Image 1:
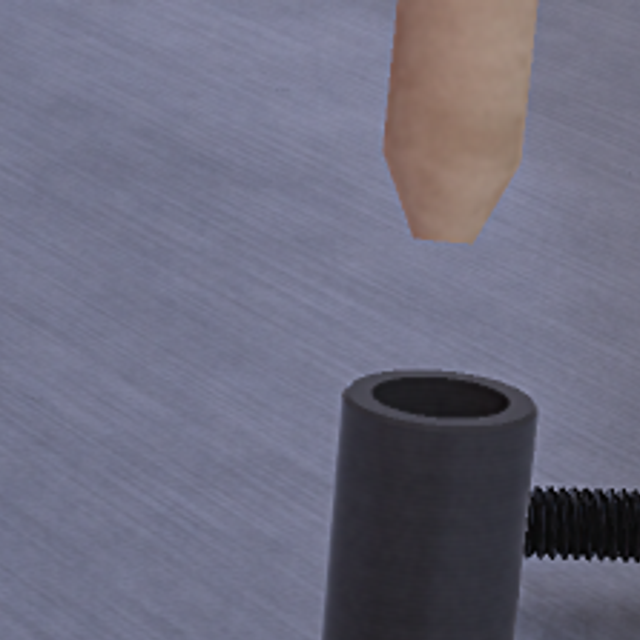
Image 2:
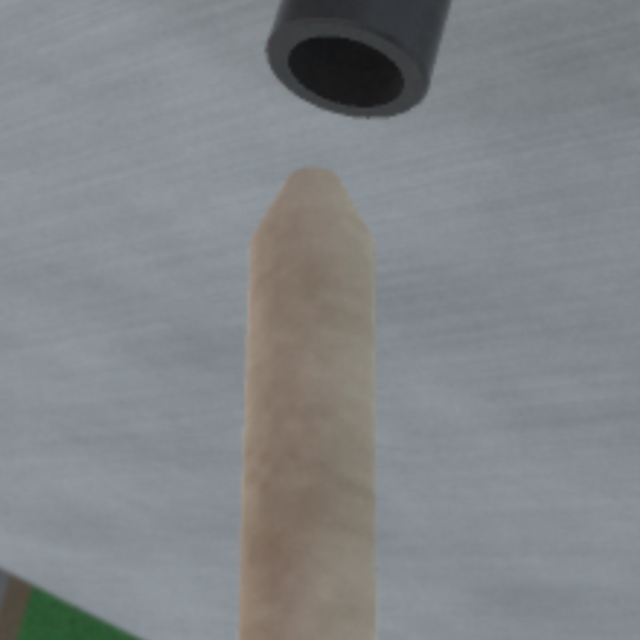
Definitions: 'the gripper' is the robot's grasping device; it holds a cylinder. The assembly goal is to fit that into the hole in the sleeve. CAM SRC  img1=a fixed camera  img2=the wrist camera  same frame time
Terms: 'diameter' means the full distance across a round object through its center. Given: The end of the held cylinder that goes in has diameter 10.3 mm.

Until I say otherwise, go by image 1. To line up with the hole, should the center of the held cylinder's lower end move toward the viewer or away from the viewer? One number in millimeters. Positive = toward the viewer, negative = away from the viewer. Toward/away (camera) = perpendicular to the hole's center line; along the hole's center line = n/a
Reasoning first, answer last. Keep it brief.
Image 1: tip at (443, 240), hole at (440, 397)
Image 2: tip at (313, 181), hole at (345, 72)
Let g be the gap along the axis, d the offset away from image 1's camera, and s the offset to the right in image 1
s ≈ -0.9 mm
In image 1 it looks 11.6 mm out along the axis: 0.96 g + 0.29 d = 11.6
In image 2 it looks -0.1 mm across the axis (right is positive): 0.97 d + 0.25 s = -0.1
Solving: g = 12.0 mm, d = 0.1 mm
Answer: 0.1
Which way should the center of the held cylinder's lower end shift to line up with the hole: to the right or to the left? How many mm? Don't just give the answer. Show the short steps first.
Tip at (443, 240), hole at (440, 397)
Gap along the axis ≈ 12.0 mm
Pushed straight in, it lands at (428, 395)
Its miss has a component of 12.4 px to the left
Scale that way ≈ 13.28 px/mm
Offset = 12.4 / 13.28 = 0.9 mm
Answer: 0.9 mm right
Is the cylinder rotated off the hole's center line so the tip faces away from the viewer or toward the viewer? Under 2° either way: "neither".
toward
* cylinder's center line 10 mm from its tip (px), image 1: (456, 104)
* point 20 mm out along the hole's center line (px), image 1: (465, 137)
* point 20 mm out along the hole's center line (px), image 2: (288, 267)
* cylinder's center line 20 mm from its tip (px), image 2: (309, 398)
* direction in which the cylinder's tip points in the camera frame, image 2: [0.00, -0.92, 0.39]
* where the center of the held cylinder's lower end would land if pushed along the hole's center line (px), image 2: (346, 66)
